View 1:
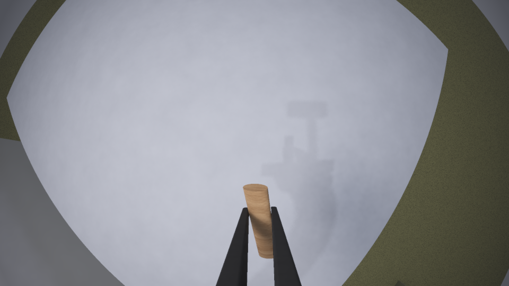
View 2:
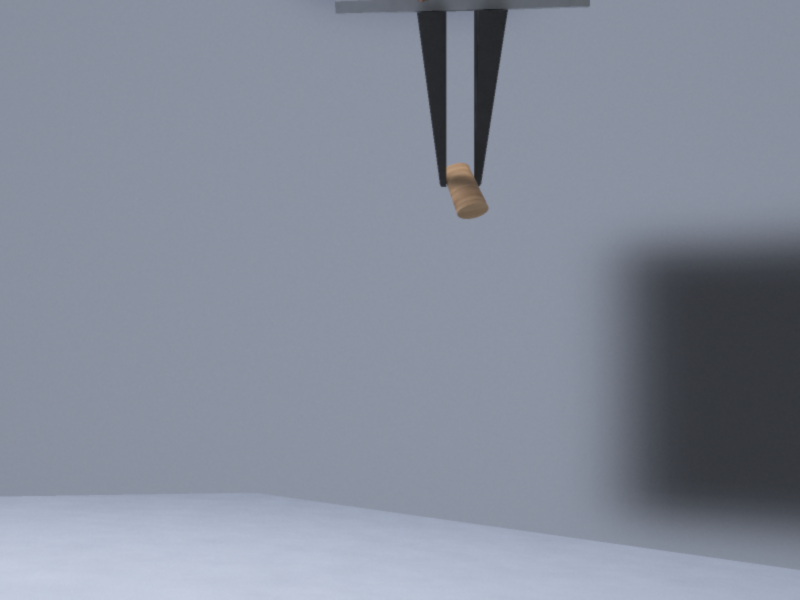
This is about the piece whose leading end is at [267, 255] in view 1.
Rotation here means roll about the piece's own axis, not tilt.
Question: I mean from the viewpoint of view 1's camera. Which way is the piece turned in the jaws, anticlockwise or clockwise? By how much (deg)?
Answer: 12.2° clockwise

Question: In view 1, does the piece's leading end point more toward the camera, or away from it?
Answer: Away
